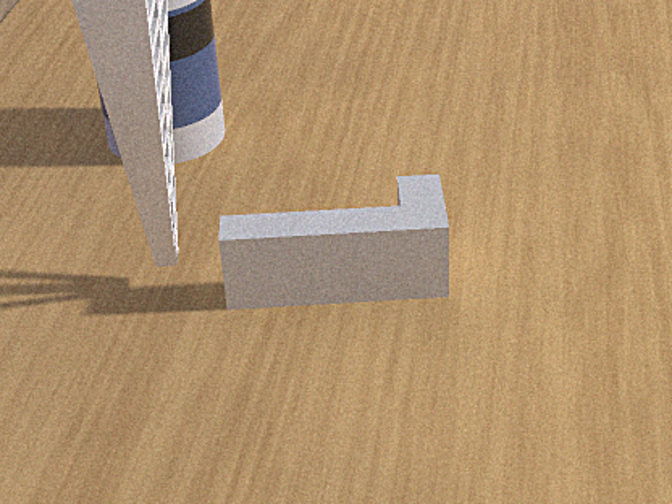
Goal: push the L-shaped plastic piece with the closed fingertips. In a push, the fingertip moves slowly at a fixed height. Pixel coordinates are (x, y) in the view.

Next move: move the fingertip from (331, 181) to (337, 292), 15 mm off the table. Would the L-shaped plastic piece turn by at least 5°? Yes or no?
Yes
